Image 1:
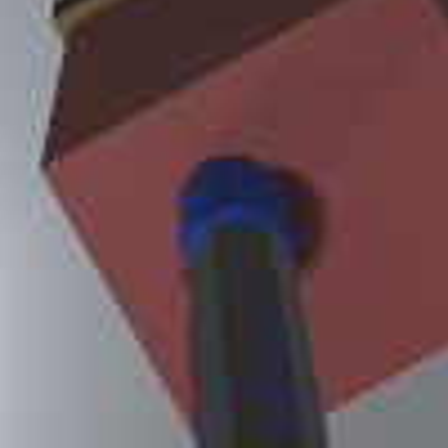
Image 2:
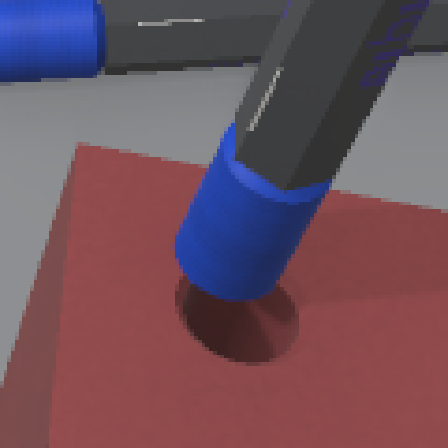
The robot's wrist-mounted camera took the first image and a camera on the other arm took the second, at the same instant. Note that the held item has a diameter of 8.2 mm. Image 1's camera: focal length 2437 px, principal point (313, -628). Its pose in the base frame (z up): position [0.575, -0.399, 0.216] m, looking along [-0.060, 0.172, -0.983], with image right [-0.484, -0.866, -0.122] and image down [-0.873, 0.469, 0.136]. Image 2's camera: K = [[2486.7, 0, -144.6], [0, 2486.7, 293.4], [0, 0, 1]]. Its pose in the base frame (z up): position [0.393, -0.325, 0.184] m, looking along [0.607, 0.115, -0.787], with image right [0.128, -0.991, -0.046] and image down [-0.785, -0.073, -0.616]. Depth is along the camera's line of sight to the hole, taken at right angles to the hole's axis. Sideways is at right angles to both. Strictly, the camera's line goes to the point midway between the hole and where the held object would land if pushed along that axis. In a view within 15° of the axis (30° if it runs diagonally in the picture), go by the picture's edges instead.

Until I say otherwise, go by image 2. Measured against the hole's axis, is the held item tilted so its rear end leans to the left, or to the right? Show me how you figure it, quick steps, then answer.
Leading end at (224, 264)
20 mm back along its center line: (313, 88)
If it were straight, that would be at (297, 86)
The difference has a component of 16.0 px to the right
At about 14.9 px/mm, that's 16.0 / 14.9 = 1.1 mm
Its rear end leans asin(1.1 / 20) = 3° that way, so its leading end points to the left
=> Right
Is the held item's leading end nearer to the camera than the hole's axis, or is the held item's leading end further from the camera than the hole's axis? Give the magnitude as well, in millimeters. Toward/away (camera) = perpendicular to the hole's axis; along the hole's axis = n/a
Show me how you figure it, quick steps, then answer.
Image 2: leading end at (224, 264), hole at (244, 308)
Image 1: leading end at (229, 201), hole at (271, 227)
Let g be the gap along the axis, d the offset away from image 2's camera, and s the offset to the right in image 2
s ≈ -2.6 mm
In image 2 it looks 2.5 mm out along the axis: 0.64 g + 0.77 d + 0.01 s = 2.5
In image 1 it looks -2.1 mm out along the axis: 0.38 g - 0.91 d - 0.18 s = -2.1
Solving: g = 0.4 mm, d = 3.0 mm
=> Further, 3.0 mm
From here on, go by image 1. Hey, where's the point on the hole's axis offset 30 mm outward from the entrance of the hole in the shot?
(278, 409)
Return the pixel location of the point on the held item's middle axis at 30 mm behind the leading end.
(251, 364)
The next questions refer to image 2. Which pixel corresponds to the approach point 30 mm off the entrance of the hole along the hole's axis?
(363, 31)
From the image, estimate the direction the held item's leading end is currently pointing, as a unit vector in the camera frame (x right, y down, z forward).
[-0.19, 0.59, 0.79]
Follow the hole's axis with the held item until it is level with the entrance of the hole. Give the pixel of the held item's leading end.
(222, 266)
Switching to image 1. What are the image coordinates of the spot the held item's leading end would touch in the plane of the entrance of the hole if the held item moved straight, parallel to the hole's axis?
(229, 199)
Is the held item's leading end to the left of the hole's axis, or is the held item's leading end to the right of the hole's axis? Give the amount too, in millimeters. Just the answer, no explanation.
Left, 3.2 mm
